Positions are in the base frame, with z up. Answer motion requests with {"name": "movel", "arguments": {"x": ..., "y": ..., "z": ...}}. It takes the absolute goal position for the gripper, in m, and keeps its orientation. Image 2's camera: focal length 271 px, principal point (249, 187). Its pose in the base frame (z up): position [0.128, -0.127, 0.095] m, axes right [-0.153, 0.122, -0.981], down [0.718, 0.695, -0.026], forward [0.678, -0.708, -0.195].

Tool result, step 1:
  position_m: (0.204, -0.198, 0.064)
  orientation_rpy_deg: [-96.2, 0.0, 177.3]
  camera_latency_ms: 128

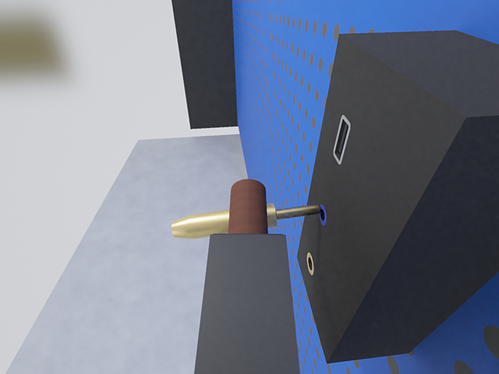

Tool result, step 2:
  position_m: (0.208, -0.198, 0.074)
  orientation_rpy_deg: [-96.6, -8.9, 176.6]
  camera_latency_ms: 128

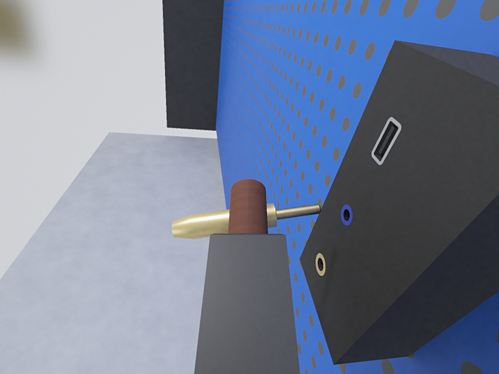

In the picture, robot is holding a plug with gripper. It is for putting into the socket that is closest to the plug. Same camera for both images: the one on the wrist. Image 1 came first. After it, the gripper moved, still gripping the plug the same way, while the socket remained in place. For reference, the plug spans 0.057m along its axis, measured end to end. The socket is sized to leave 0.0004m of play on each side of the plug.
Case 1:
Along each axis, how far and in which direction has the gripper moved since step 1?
(0.004, 0.000, 0.010)

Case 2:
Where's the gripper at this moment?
(0.208, -0.198, 0.074)
